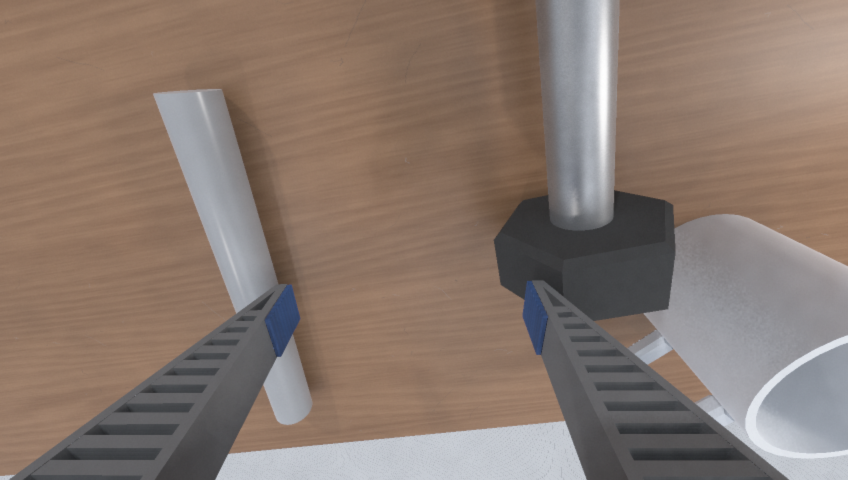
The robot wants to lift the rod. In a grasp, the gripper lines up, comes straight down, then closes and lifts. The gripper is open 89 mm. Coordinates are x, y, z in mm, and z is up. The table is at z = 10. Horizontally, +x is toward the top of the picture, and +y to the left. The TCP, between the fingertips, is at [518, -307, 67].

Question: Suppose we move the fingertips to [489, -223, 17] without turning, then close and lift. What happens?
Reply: It's held firmly, and lifts cleanly.

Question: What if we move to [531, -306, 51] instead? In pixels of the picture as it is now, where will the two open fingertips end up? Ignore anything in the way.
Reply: [302, 253] and [516, 249]

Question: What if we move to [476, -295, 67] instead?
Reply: [285, 374] and [483, 373]

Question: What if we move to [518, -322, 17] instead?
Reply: [358, 242] and [529, 239]

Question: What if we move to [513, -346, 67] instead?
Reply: [394, 312] and [621, 309]
